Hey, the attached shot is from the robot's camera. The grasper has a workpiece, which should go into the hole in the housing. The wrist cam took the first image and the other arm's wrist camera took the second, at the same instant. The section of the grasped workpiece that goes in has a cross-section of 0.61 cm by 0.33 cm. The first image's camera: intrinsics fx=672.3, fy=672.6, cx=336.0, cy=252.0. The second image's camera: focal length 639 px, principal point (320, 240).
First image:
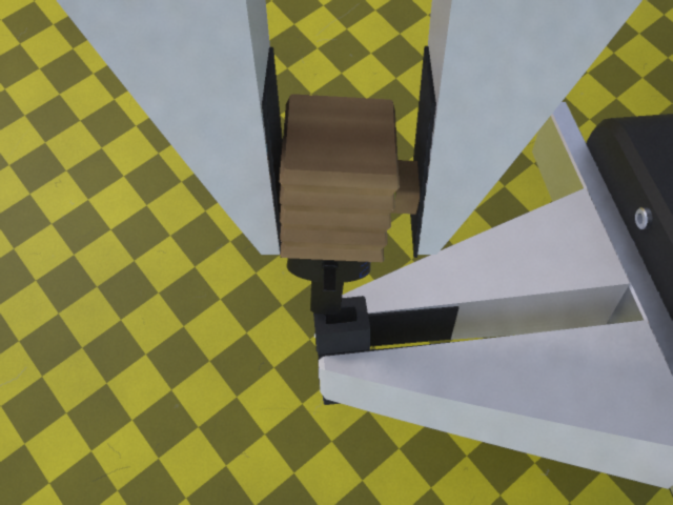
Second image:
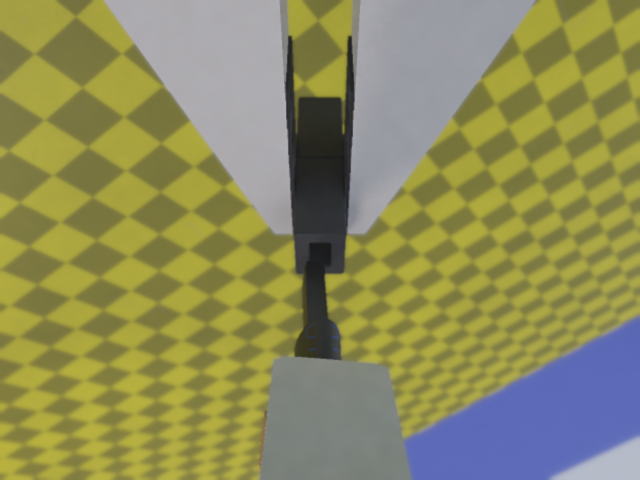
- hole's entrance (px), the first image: (340, 314)
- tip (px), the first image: (324, 309)
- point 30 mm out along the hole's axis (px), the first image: (335, 218)
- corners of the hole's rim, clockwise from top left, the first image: (324, 309), (355, 306), (357, 320), (326, 323)
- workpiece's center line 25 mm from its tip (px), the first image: (331, 236)
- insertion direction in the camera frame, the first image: [0.04, 0.62, 0.79]
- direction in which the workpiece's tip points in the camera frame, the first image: [-0.06, 0.58, 0.81]
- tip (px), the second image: (312, 269)
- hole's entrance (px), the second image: (320, 255)
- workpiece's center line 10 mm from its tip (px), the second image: (315, 319)
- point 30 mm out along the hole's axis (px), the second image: (320, 437)
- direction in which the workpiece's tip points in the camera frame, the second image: [-0.06, -0.74, 0.67]
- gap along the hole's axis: 1 mm
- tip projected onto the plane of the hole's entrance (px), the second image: (312, 266)
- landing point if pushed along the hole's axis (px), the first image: (324, 311)
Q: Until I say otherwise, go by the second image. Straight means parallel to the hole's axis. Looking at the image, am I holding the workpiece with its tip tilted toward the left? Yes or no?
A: Yes
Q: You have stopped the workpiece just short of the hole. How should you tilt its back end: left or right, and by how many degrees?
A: Left, 3°
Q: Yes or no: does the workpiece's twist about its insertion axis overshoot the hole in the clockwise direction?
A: Yes
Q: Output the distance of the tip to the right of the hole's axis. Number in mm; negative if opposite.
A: -1
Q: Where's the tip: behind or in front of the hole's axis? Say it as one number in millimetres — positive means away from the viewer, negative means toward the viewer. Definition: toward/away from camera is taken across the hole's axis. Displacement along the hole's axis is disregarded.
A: 3
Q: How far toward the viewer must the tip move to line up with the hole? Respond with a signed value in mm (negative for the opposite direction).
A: 3
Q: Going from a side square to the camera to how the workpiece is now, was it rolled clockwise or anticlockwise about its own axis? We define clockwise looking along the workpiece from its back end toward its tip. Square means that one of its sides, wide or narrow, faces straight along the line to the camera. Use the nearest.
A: clockwise
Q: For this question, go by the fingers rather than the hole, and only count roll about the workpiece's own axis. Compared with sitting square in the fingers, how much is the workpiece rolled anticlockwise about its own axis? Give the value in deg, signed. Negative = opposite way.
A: 0
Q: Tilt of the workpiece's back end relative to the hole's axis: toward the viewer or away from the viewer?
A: toward
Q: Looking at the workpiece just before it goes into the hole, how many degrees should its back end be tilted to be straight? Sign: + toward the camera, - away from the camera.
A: -5°
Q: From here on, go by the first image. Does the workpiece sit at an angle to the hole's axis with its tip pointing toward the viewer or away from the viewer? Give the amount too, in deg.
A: 3 degrees away
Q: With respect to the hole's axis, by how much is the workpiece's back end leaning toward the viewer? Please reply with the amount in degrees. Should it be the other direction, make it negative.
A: 3
